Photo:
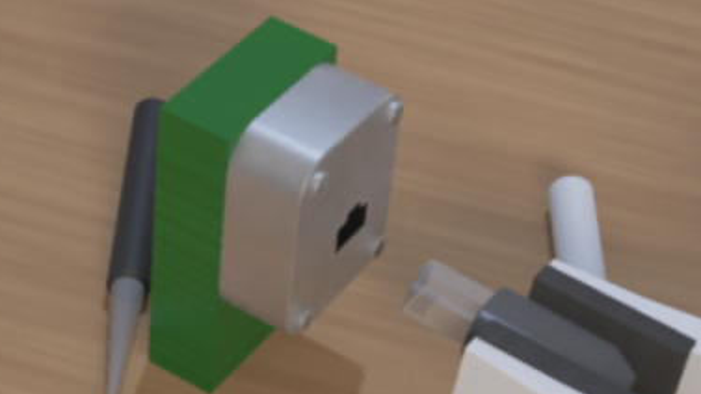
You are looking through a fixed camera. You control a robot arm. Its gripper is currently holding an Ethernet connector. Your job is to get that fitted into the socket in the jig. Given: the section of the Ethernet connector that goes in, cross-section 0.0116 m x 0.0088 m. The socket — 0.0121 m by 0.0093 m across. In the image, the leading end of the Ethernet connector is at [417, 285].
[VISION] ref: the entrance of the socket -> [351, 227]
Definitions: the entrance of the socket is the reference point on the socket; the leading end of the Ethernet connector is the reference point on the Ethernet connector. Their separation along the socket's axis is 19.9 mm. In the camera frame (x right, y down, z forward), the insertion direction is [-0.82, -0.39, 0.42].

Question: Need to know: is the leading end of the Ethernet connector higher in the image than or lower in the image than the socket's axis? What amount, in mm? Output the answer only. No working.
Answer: lower, 4.5 mm
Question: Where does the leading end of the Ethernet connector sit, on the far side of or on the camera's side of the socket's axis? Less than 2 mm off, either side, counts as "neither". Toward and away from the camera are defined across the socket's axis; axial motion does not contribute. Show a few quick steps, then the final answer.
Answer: Tip at [417, 285], socket at [351, 227]
Gap along the axis ≈ 19.9 mm
Pushed straight in, it lands at [335, 243]
Its miss has a component of 7.3 px towards the camera
Scale that way ≈ 1.7 px/mm
Offset = 7.3 / 1.7 = 4.3 mm
=> camera's side
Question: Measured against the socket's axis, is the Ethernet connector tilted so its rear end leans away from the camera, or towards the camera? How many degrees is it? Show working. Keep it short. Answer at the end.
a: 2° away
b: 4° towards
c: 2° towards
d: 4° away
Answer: If it were straight, the Ethernet connector would be seen about 72° from end-on
It's seen about 76° from end-on
Its rear end leans 76 - 72 = 4° away from the camera, so its tip points towards the camera
=> d
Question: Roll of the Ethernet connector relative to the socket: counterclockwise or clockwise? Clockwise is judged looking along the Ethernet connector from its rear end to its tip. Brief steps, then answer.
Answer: Across its tip, its midline runs from [412, 301] to [423, 268]
Matched to the socket, that would run from [413, 300] to [421, 270]
So it's rolled about 7° clockwise
=> clockwise
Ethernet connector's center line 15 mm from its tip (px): [482, 320]
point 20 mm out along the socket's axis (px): [434, 268]
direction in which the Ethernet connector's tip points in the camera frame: [-0.83, -0.44, 0.35]
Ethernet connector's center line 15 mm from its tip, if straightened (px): [482, 317]
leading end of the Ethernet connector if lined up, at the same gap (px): [433, 267]
